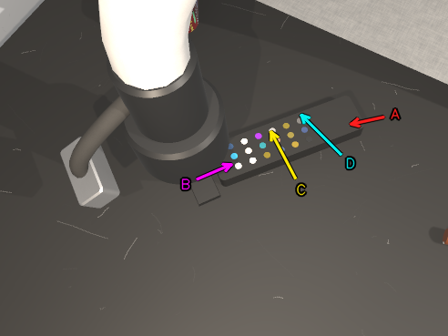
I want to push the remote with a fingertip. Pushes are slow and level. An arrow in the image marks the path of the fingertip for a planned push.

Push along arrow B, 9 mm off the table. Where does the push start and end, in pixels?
From (197, 179) to (231, 164)

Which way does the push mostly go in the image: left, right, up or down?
right

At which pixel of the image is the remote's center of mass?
(286, 140)

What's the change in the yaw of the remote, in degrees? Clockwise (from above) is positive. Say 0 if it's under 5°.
0
